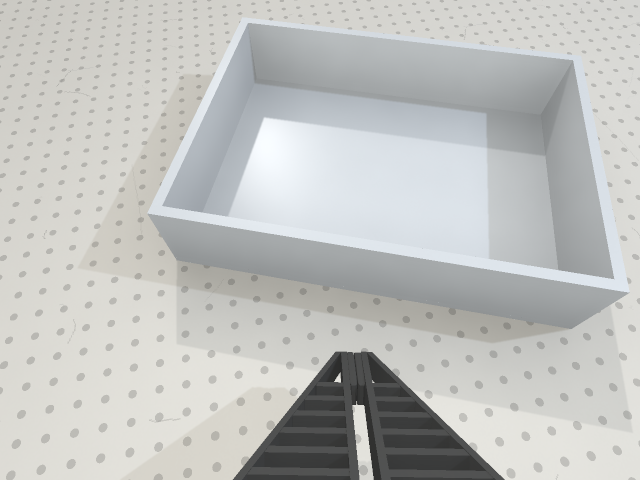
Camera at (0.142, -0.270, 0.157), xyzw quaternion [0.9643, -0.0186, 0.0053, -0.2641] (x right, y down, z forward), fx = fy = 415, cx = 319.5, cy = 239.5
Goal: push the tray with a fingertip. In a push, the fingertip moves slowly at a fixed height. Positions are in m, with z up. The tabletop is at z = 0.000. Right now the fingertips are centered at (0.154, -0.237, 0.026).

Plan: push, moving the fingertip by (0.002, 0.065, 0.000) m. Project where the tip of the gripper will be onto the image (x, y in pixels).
(344, 193)

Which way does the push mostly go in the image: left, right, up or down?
up

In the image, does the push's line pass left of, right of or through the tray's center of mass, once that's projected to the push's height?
Left of it

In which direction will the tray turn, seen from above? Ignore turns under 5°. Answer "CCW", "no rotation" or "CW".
CW
